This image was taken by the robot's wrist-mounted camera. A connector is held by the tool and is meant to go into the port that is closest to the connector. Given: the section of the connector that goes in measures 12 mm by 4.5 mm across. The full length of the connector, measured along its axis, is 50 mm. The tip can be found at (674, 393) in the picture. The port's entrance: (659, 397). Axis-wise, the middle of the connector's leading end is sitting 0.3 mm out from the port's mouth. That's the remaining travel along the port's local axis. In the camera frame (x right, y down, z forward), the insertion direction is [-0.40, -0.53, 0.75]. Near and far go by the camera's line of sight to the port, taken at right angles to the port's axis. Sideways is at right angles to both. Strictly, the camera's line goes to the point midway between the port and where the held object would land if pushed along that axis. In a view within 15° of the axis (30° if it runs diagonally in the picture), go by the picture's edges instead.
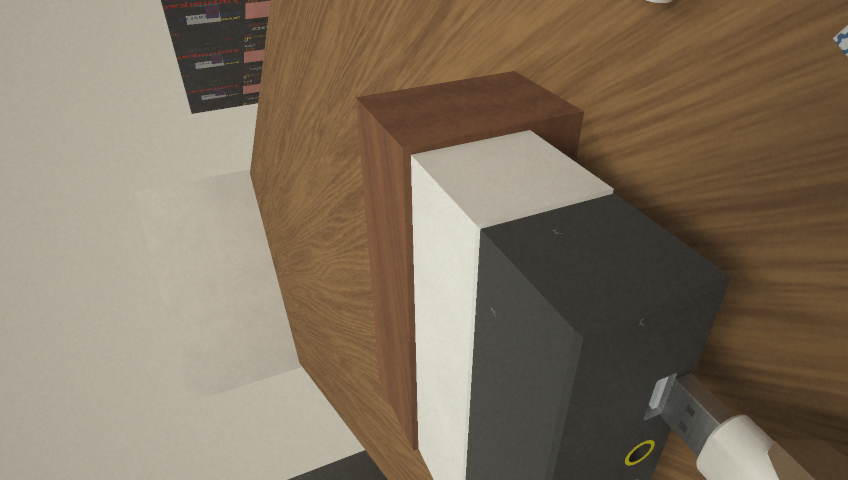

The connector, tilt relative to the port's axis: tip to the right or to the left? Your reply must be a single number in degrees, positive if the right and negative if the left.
1

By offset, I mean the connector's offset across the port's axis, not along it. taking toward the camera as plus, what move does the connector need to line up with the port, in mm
+2.7 mm

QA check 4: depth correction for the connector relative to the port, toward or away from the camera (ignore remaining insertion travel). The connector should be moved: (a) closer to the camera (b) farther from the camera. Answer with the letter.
a

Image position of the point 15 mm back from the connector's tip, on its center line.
(732, 453)

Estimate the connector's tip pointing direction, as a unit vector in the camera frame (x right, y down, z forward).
[-0.39, -0.55, 0.74]

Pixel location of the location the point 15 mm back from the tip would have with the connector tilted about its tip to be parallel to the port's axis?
(733, 452)

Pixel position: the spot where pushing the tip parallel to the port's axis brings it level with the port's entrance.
(673, 392)
